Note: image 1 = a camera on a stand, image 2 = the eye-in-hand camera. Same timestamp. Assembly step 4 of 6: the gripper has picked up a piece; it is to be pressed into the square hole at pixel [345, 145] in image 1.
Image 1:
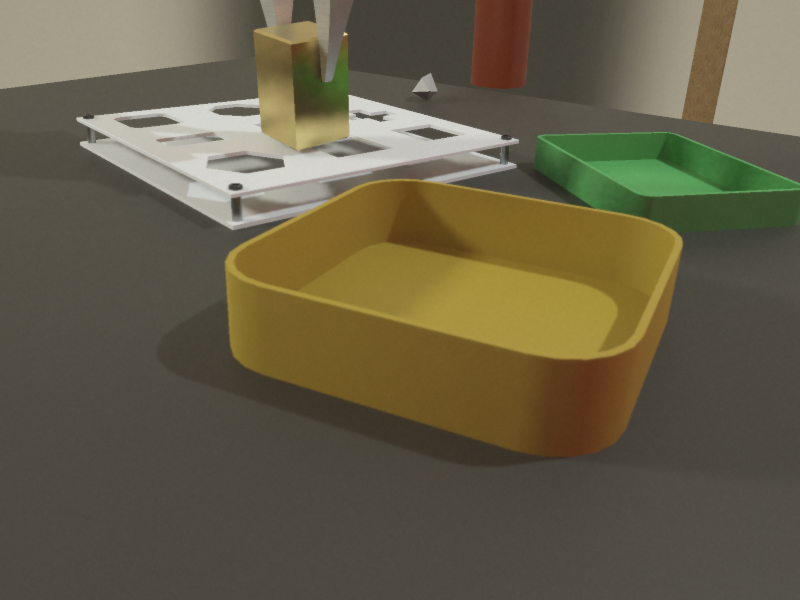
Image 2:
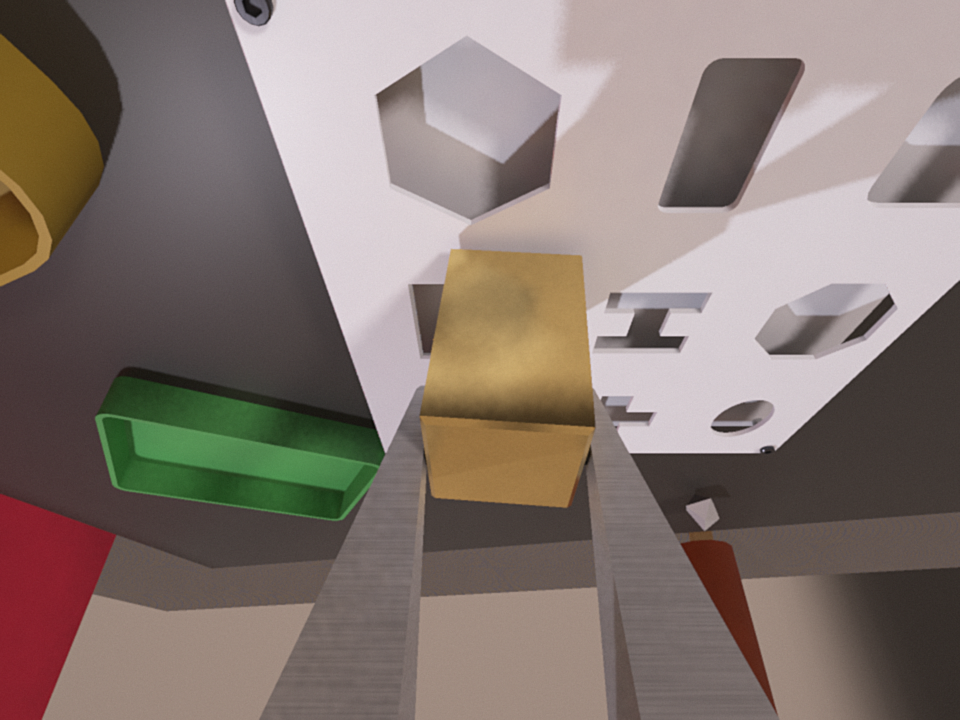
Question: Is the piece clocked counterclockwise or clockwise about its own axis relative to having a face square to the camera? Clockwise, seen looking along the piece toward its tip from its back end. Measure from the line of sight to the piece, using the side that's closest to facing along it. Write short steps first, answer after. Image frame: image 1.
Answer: Across its tip, its midline runs from [280, 142] to [329, 130]
Square to the camera, that would run from [275, 136] to [334, 135]
So it's rolled about 34° counterclockwise
=> counterclockwise
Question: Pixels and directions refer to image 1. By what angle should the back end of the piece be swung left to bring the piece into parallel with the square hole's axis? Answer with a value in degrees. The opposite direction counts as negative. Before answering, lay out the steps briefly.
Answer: Tip at [305, 136]
50 mm back along its center line: [300, 44]
If it were straight, that would be at [304, 42]
The difference has a component of 2.9 px left
At about 1.91 px/mm, that's 2.9 / 1.91 = 1.5 mm
Its back end leans asin(1.5 / 50) = 2° that way, so its tip points right
=> -2
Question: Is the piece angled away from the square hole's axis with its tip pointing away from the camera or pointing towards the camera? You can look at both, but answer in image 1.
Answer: away
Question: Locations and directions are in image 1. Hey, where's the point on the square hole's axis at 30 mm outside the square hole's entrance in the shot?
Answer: [345, 91]
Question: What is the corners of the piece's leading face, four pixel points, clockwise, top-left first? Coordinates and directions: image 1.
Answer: [264, 134], [312, 122], [346, 137], [297, 151]
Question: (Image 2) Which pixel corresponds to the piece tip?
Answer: [512, 298]
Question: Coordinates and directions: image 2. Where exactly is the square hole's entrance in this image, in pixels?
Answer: [472, 325]
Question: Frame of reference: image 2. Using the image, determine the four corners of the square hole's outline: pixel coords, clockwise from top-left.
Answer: [411, 286], [532, 286], [524, 357], [422, 357]
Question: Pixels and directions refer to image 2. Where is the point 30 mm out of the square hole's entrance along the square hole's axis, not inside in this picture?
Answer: [471, 403]
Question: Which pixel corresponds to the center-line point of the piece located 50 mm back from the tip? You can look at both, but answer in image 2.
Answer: [504, 443]
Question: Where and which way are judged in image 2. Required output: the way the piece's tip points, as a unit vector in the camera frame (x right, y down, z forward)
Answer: [0.08, -0.76, 0.64]
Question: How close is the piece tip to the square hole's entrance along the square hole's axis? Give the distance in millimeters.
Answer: 5.2 mm
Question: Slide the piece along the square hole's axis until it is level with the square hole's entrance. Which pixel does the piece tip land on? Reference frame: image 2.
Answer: [512, 285]
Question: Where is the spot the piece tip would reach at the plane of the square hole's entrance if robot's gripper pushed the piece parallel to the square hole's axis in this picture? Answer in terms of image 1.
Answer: [305, 145]
